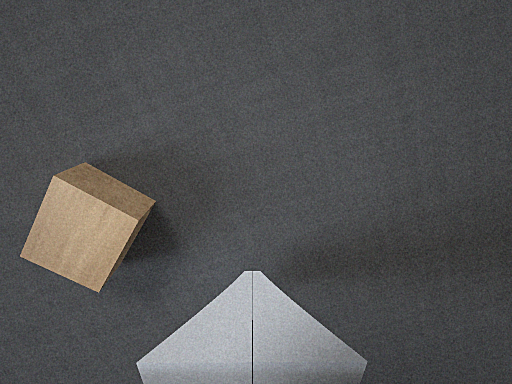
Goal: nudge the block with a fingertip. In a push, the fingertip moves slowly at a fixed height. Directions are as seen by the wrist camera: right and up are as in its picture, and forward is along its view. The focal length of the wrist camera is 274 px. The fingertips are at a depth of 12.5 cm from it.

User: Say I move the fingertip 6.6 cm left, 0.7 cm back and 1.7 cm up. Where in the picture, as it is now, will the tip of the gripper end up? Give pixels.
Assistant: [98, 249]

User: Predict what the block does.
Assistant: It slides, and turns clockwise by about 30° (seen from above).

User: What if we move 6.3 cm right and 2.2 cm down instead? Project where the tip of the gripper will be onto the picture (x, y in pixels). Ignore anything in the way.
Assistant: [389, 331]

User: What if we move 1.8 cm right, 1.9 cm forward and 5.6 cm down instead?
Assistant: [287, 377]

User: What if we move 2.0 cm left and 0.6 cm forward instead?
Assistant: [209, 280]

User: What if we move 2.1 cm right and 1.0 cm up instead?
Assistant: [298, 262]
